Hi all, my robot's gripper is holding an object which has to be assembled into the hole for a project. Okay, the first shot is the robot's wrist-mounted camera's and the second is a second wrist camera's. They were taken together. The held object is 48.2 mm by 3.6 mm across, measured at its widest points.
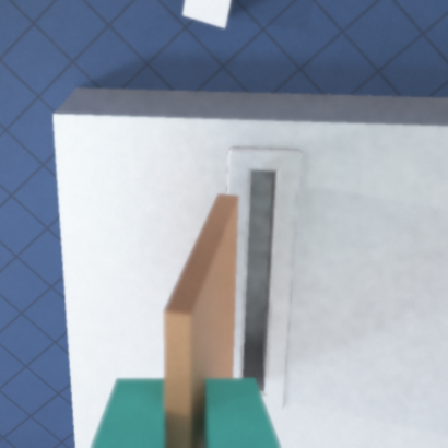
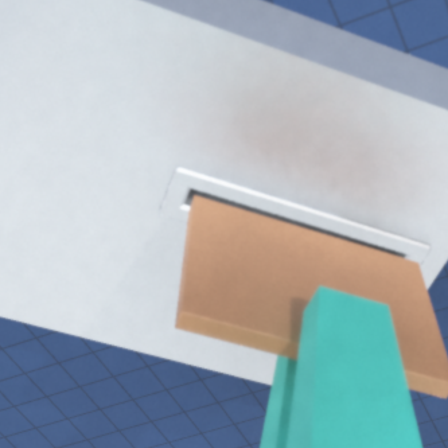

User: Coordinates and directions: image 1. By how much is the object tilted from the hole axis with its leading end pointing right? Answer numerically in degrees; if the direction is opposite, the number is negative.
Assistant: +8.5
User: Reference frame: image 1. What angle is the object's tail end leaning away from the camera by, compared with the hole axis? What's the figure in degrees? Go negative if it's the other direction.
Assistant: -0.2
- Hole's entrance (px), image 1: (258, 289)
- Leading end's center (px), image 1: (225, 314)
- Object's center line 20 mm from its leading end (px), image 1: (203, 385)
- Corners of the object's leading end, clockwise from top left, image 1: (218, 193), (238, 195), (232, 420), (214, 417)
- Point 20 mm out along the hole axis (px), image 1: (259, 354)
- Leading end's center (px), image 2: (307, 236)
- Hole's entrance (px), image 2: (298, 232)
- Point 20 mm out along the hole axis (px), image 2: (297, 299)
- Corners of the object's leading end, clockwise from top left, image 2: (194, 194), (418, 262), (411, 275), (188, 209)
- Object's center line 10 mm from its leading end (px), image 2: (310, 265)
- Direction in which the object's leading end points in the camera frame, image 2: [-0.08, -0.49, 0.87]
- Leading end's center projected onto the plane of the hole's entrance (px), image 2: (306, 211)
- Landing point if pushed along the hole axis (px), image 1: (226, 290)
